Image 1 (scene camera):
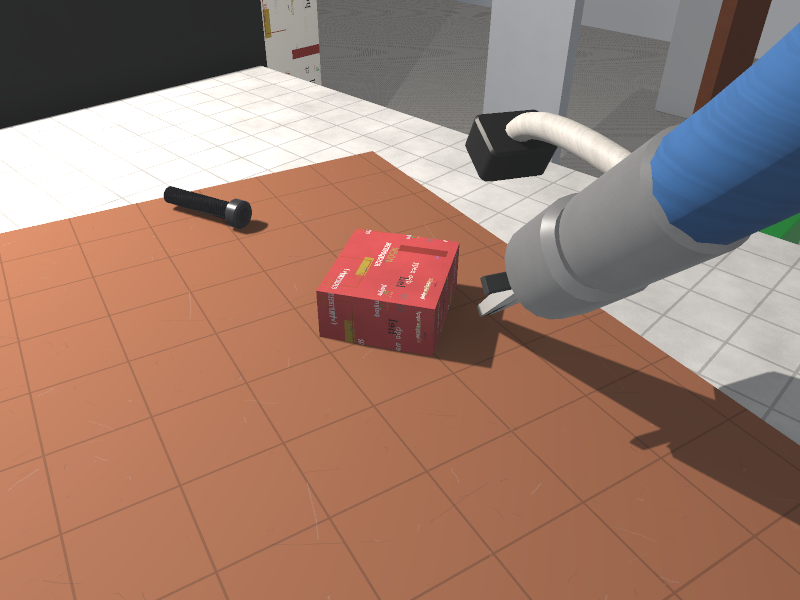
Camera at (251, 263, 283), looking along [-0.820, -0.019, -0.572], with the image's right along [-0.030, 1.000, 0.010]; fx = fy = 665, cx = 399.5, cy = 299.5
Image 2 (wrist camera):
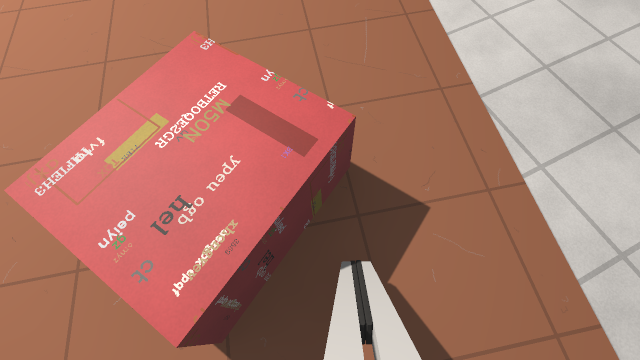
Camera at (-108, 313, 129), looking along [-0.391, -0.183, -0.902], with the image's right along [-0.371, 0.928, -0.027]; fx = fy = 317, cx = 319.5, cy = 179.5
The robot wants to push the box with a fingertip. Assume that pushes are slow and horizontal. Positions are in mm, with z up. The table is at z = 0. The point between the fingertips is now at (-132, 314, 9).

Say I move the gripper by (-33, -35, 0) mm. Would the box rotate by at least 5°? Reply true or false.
true

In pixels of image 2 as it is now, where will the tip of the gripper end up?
(302, 166)

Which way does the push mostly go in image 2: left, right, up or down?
up
